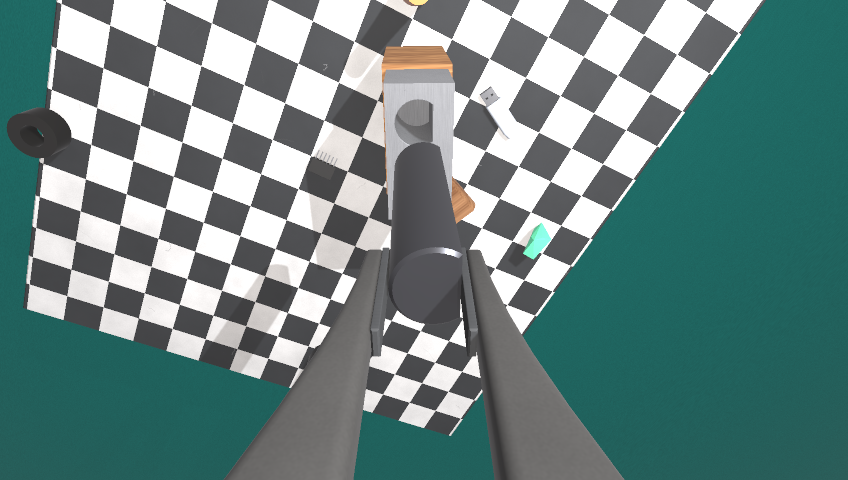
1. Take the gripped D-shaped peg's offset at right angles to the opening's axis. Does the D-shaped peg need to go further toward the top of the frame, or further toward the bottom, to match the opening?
Further toward the bottom
